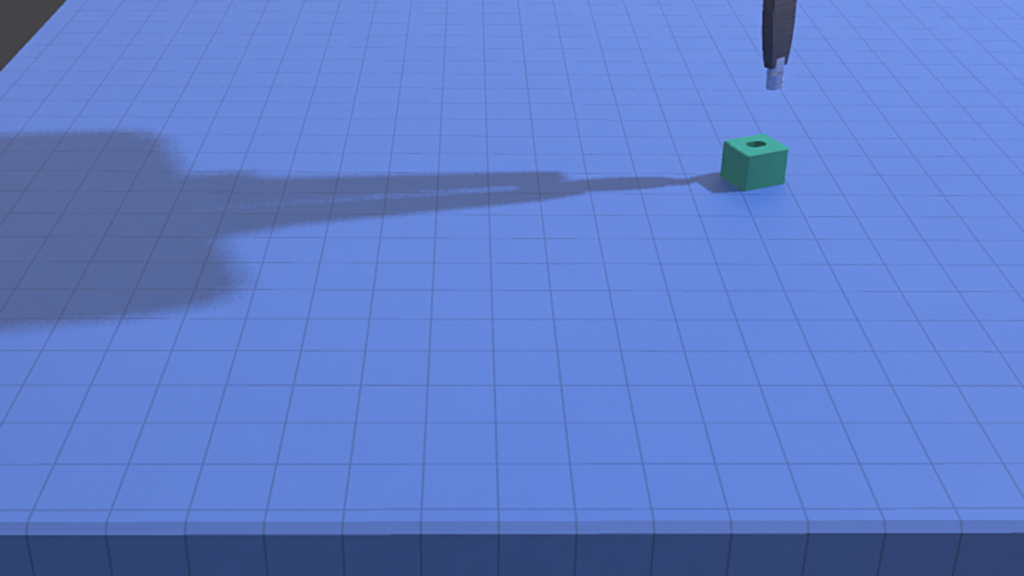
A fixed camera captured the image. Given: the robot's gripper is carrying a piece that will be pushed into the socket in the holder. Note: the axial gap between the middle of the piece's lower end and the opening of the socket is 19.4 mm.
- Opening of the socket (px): (756, 144)
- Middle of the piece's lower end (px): (774, 87)
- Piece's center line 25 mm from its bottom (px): (779, 13)
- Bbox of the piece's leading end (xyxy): [765, 84, 782, 90]
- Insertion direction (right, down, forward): [-0.02, 0.88, 0.47]
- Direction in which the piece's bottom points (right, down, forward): [0.03, 0.89, 0.45]
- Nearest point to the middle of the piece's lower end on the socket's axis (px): (762, 89)
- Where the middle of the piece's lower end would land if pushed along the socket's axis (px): (767, 142)
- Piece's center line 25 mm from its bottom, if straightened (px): (782, 14)

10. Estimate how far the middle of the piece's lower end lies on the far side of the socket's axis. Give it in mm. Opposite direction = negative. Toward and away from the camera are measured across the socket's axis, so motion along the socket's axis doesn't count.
2.8

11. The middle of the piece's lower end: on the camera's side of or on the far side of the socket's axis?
Far side

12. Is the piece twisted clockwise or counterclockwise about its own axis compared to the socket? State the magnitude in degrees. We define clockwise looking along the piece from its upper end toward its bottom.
Counterclockwise, 16.6°

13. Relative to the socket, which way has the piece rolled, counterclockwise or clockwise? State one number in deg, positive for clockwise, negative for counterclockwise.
-16.6

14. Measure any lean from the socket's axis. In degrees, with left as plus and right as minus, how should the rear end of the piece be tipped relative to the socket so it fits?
-2.7°

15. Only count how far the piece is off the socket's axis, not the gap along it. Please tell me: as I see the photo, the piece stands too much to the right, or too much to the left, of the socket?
Too much to the right
